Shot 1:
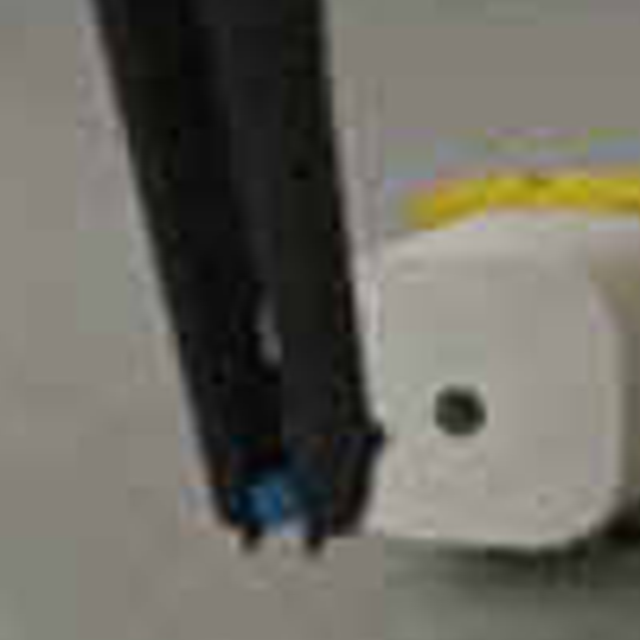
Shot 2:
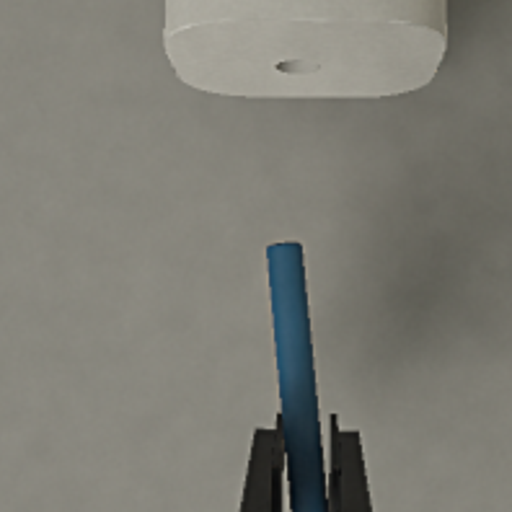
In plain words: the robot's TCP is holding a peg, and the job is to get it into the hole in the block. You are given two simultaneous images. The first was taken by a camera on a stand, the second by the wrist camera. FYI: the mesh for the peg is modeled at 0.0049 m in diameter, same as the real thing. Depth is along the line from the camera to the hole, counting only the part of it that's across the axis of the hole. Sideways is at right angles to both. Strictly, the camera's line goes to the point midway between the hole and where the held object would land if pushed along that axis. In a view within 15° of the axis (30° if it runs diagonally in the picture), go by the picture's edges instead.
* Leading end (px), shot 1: (369, 437)
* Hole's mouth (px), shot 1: (459, 412)
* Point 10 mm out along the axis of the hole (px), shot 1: (430, 428)
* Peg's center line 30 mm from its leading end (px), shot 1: (298, 489)
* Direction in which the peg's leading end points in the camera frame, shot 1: [0.24, -0.11, 0.96]
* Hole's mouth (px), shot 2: (298, 67)
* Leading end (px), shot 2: (283, 244)
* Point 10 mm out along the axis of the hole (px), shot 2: (297, 135)
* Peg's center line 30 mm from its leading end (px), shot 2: (306, 473)
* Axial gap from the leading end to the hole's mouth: 26 mm
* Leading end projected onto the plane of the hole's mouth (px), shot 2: (286, 63)
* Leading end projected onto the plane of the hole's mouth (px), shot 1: (445, 397)
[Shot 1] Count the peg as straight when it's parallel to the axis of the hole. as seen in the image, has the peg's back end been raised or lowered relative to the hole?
it's been lowered.
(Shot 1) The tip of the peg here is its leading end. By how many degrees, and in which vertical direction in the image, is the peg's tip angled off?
3° up
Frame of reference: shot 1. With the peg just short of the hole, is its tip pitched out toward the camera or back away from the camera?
Back away from the camera
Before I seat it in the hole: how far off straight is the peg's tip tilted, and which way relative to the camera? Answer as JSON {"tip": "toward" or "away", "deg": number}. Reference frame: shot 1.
{"tip": "away", "deg": 6}
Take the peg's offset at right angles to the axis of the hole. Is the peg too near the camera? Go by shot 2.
Yes
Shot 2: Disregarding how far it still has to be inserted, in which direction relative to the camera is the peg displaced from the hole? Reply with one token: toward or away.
toward
